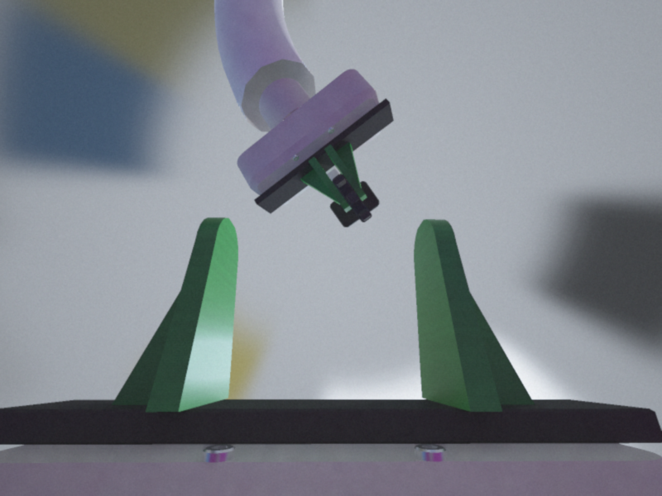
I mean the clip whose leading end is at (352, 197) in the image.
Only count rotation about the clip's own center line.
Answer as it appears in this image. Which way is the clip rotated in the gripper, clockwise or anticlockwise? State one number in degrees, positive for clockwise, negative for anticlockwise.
-1
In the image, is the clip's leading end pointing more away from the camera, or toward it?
toward
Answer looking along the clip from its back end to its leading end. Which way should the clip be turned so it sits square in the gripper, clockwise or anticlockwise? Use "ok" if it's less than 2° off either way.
ok
